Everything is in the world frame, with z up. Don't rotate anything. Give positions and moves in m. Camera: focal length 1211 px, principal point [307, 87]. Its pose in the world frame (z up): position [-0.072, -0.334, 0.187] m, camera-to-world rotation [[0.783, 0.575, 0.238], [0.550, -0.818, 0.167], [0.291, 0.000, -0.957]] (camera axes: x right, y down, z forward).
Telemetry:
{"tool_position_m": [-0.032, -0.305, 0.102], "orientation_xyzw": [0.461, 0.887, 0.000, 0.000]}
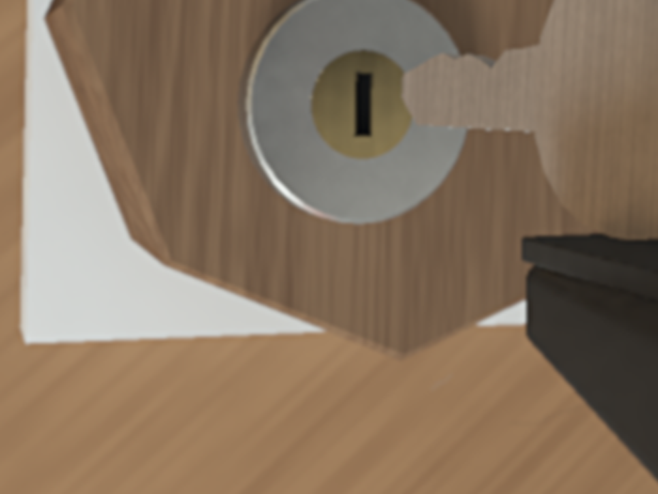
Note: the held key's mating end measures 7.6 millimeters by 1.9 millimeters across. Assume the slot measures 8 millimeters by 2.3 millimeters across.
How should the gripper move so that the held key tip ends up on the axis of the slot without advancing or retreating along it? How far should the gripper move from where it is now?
[0.005, 0.001, 0.000]
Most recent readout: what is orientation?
[0.461, 0.887, 0.000, 0.000]
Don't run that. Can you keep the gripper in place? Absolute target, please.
[-0.032, -0.305, 0.102]
